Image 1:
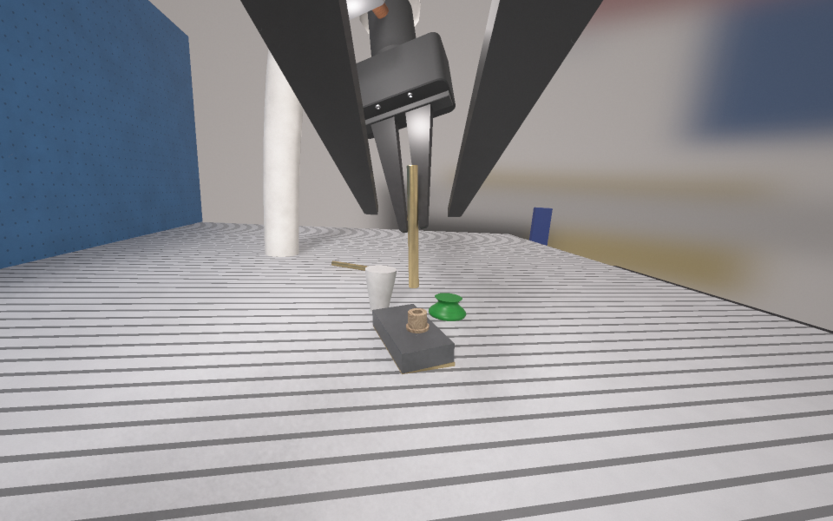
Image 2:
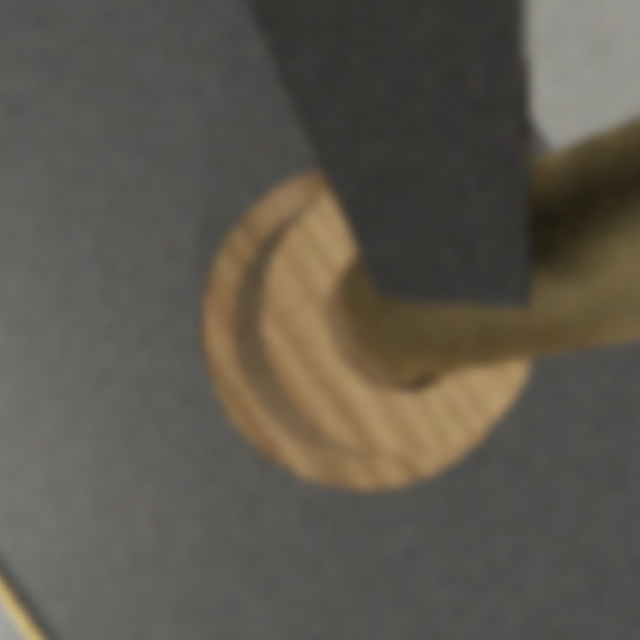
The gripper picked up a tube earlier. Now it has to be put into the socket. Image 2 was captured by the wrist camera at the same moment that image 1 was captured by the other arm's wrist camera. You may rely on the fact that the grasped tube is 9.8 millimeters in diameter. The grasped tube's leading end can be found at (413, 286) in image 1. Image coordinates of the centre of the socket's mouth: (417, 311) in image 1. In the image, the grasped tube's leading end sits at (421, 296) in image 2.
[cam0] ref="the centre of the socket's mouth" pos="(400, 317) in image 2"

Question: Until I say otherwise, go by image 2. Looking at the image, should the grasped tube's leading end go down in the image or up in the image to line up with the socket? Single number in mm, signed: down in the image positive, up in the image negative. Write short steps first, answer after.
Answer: Tip at (421, 296), socket at (400, 317)
Gap along the axis ≈ 25.6 mm
Pushed straight in, it lands at (351, 317)
Its miss has a component of 1.3 px down in the image
Scale that way ≈ 14.99 px/mm
Offset = 1.3 / 14.99 = 0.1 mm
So: -0.1
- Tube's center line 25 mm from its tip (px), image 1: (413, 261)
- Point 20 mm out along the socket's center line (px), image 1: (417, 292)
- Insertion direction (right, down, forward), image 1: [0.01, 0.97, 0.24]
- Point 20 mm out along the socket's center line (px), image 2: (457, 301)
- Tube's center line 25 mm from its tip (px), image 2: (505, 271)
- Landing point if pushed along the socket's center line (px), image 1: (414, 311)
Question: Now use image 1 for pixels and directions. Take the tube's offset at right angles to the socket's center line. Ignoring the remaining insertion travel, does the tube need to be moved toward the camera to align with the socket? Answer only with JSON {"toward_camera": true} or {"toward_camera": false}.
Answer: {"toward_camera": true}
